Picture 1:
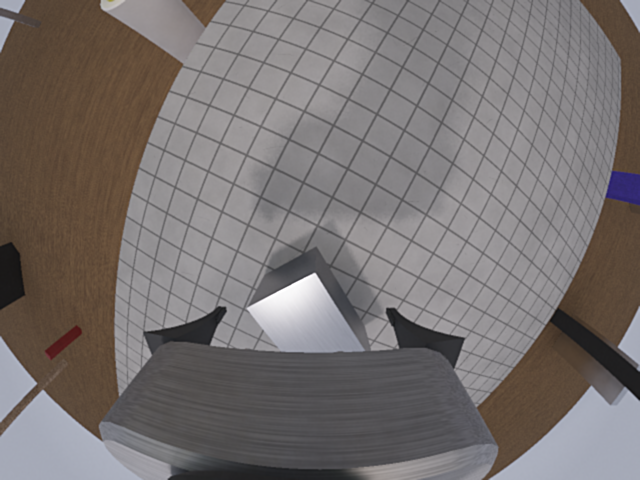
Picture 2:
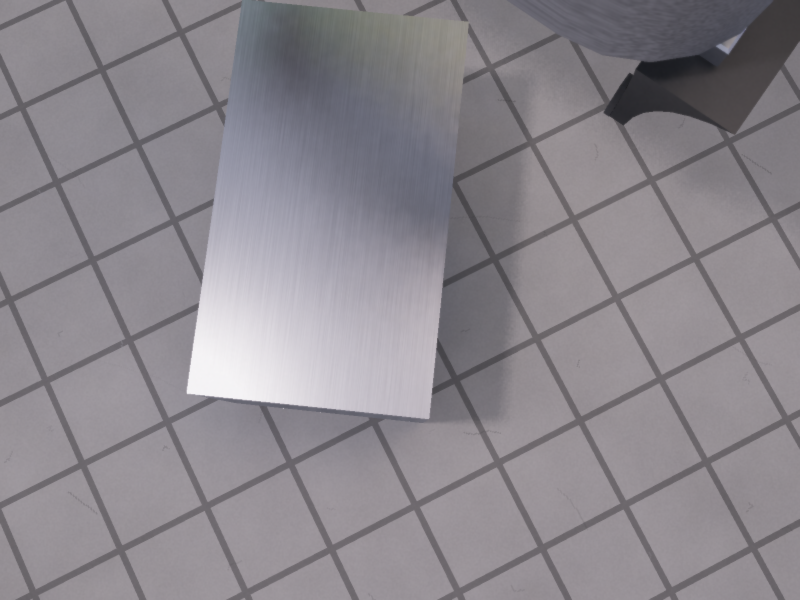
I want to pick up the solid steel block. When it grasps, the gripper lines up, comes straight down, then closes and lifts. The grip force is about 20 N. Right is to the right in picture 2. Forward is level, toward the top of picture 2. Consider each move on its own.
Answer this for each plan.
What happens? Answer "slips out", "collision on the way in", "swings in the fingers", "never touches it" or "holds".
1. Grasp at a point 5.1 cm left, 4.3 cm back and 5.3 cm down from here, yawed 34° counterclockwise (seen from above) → collision on the way in
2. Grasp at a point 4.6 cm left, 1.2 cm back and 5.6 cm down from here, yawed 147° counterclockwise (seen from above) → collision on the way in
